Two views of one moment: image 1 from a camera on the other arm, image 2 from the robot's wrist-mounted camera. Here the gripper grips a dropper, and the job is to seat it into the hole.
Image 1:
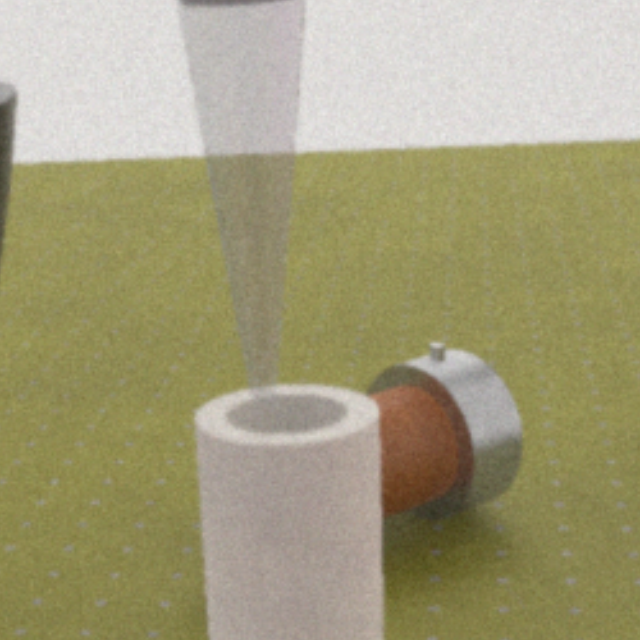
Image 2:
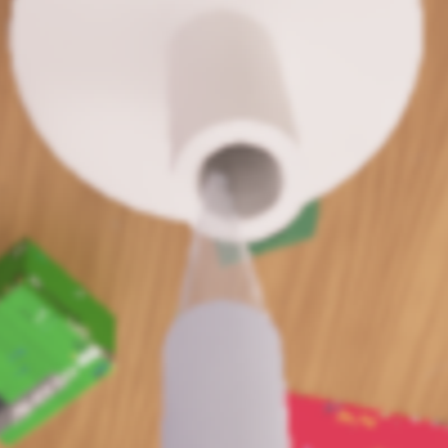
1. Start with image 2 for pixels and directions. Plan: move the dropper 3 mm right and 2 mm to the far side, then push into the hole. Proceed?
No. Tilt the dropper's back end 2° right, pivoting on its tip. Then make that move, and guide it straight in.
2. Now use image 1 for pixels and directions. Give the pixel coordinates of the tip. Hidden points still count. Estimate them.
(263, 398)
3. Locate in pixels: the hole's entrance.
(286, 413)
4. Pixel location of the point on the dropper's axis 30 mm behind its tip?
(245, 62)
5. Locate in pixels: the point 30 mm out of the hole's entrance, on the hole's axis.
(272, 86)
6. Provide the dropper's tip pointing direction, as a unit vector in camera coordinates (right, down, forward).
[0.08, 0.91, 0.40]
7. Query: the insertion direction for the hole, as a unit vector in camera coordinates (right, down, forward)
[0.07, 0.93, 0.37]
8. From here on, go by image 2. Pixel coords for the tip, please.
(215, 179)
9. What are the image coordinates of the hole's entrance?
(240, 182)
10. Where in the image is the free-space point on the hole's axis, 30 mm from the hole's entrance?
(259, 317)
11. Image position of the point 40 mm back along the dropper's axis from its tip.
(223, 371)
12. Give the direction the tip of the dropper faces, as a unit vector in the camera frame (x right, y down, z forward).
[0.15, -0.54, 0.83]
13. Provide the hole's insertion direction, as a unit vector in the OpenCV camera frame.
[0.11, -0.55, 0.83]
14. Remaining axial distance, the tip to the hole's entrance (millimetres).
3 mm
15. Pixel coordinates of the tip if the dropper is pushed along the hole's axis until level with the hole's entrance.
(214, 169)
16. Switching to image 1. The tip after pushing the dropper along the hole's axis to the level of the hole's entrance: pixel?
(264, 425)
